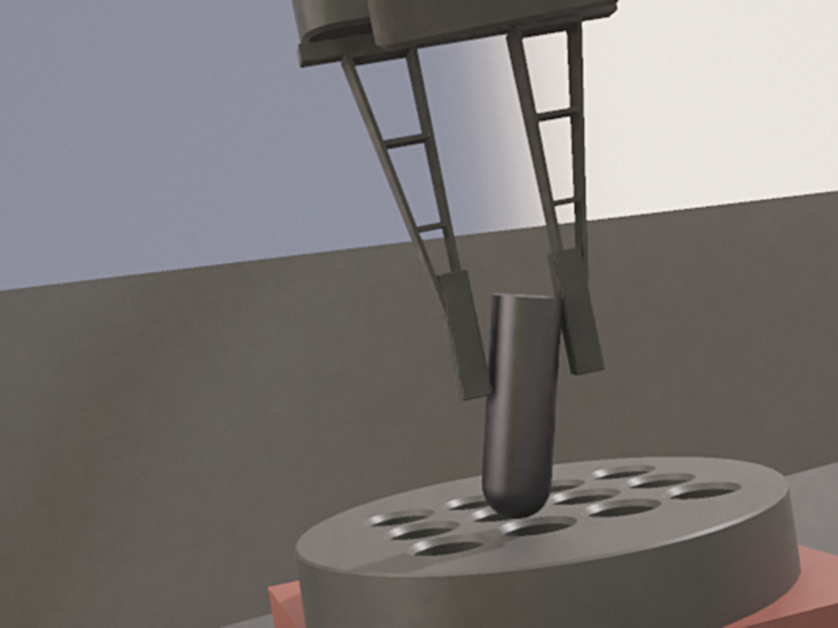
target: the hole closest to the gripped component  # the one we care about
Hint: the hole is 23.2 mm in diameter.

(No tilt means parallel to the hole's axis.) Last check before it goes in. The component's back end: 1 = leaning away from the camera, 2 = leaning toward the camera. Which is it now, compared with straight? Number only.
2
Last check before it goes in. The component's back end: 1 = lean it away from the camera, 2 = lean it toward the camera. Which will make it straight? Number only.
1
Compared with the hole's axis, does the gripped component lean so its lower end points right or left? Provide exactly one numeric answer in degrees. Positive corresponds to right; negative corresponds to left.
-12
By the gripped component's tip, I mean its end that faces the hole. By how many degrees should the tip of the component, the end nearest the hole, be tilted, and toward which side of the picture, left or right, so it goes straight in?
12° to the right
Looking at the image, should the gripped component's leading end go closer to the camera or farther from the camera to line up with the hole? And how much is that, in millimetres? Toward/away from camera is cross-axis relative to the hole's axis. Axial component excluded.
farther, 1.2 mm
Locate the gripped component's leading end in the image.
[514, 517]
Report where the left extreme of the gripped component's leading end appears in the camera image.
[507, 517]
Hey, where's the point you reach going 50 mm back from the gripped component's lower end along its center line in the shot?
[523, 365]
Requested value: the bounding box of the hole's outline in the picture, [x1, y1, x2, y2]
[501, 517, 571, 534]
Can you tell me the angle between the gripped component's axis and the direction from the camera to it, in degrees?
77°
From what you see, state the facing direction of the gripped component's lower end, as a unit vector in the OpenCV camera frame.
[-0.05, 1.00, 0.05]
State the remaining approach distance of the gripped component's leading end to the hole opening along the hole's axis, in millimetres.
3.8 mm
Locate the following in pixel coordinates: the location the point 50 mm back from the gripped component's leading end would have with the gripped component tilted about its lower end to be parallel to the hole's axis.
[492, 366]
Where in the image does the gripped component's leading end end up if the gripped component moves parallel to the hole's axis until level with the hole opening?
[516, 529]
